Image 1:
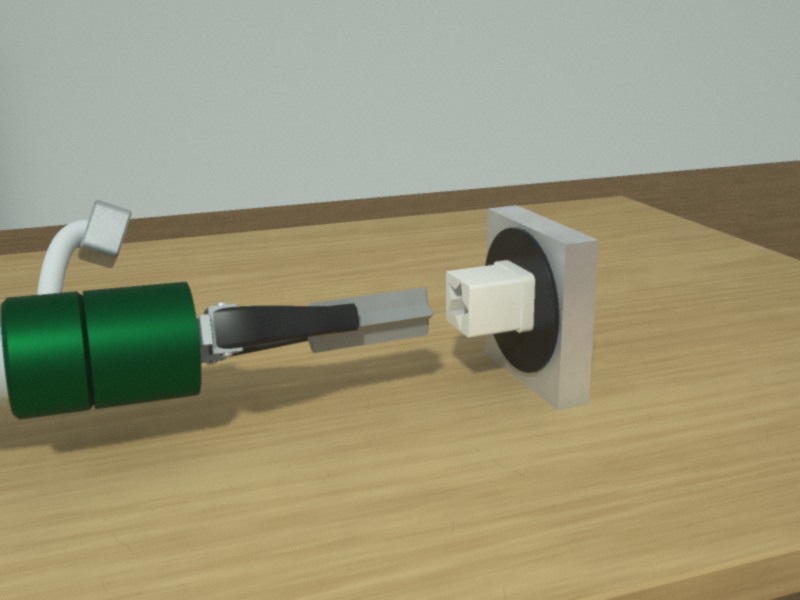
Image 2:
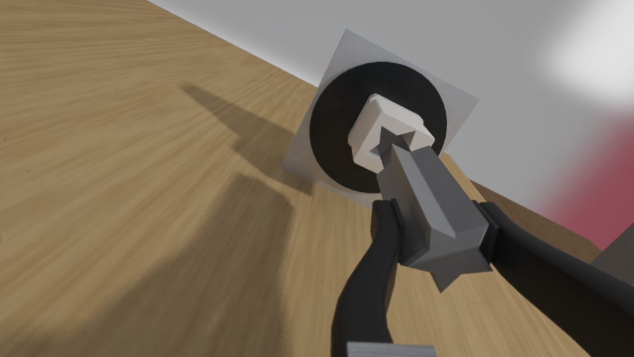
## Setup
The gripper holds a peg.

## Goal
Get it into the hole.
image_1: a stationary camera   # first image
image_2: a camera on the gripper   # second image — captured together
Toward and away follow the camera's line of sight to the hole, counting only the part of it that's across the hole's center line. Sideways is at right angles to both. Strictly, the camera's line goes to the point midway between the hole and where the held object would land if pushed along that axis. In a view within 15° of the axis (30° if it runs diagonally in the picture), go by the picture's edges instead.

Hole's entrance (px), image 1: [457, 303]
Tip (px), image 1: [424, 309]
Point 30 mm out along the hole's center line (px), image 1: [416, 310]
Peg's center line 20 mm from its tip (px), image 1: [396, 313]
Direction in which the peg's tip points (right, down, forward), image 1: [0.93, -0.13, 0.34]
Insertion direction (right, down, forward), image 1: [0.93, -0.13, 0.34]
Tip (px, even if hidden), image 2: [406, 167]
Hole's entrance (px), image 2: [393, 150]
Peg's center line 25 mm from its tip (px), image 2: [415, 186]
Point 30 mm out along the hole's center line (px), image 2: [401, 169]
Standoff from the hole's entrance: 25 mm
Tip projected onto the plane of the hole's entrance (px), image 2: [398, 151]
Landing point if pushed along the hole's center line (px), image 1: [459, 304]
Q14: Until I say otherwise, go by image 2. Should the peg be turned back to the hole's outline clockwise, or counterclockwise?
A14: clockwise
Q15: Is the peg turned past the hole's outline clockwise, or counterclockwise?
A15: counterclockwise
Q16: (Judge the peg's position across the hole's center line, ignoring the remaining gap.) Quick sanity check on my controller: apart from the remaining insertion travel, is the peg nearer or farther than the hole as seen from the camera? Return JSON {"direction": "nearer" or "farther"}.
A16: {"direction": "farther"}
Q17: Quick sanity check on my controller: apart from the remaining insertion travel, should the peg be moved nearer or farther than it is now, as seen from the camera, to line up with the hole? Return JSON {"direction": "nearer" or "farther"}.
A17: {"direction": "nearer"}
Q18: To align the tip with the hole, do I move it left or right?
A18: Left
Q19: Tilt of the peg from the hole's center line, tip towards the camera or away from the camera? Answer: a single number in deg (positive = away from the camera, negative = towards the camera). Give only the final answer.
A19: -0.1
